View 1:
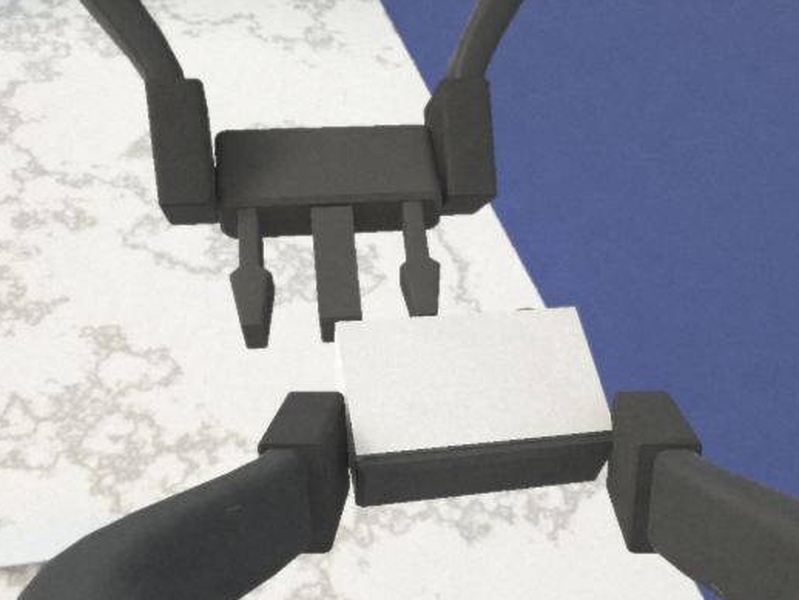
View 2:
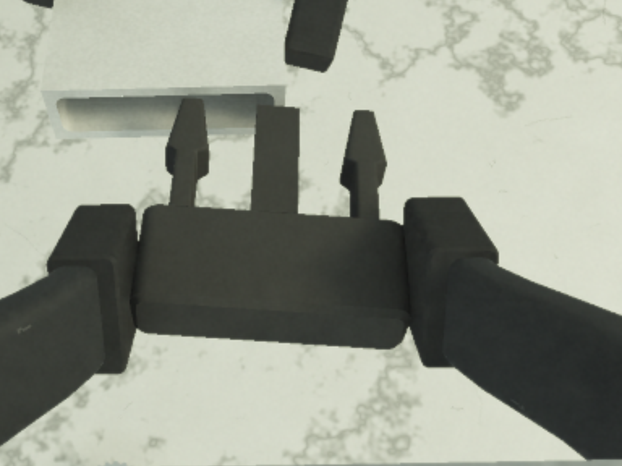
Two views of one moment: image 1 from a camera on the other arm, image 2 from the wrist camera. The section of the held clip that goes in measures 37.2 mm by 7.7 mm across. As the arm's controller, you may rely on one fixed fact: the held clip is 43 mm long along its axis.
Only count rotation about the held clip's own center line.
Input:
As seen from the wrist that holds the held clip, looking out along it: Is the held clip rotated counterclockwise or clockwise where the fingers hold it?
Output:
Clockwise
